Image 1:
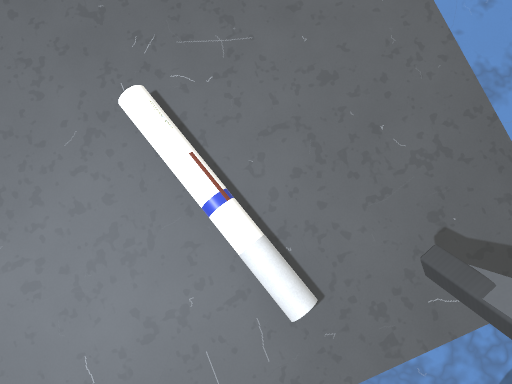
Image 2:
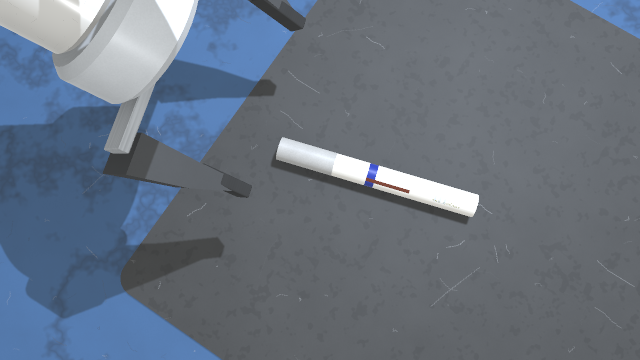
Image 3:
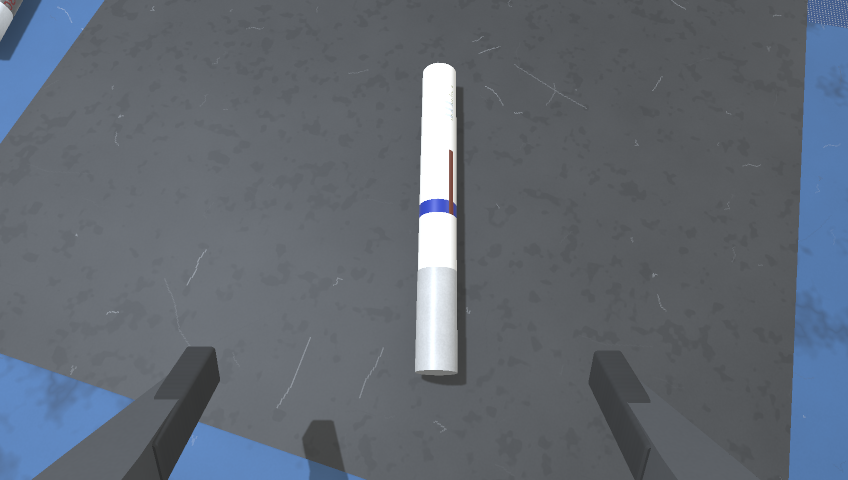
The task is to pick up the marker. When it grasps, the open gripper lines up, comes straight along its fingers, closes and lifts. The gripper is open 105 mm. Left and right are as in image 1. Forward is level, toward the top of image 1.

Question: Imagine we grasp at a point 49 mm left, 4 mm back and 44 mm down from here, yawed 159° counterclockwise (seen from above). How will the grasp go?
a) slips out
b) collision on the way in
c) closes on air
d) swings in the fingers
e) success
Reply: b
